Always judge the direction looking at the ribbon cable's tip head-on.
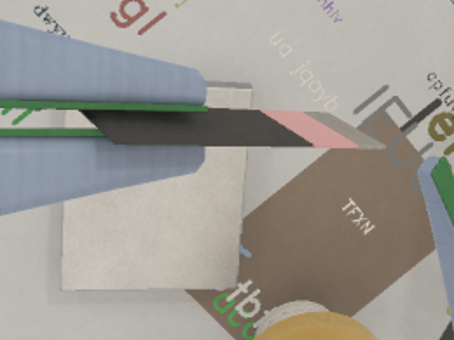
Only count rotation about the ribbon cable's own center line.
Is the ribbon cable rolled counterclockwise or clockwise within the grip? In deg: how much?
Counterclockwise, 19°
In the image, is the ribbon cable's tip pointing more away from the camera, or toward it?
Away
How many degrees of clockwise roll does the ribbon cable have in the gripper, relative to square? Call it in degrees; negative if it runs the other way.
-19
